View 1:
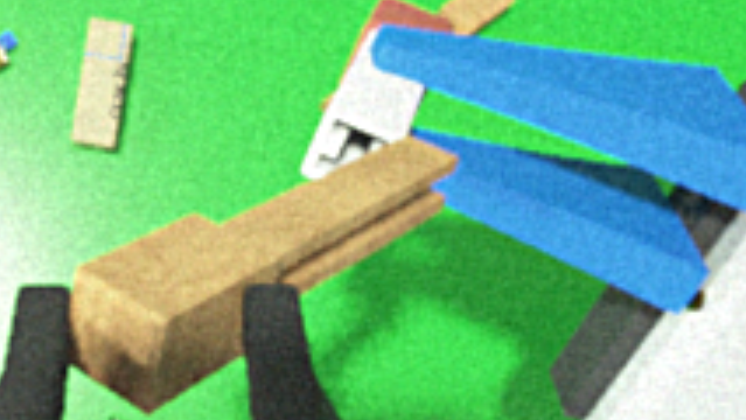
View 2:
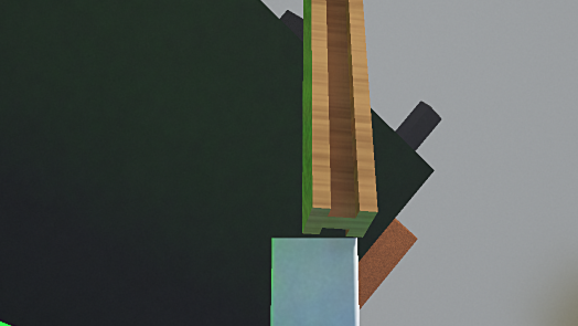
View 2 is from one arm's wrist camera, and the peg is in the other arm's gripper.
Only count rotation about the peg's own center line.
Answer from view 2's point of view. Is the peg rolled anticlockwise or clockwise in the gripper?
anticlockwise
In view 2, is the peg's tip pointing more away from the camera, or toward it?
toward
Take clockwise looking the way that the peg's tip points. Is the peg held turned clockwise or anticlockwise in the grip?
clockwise
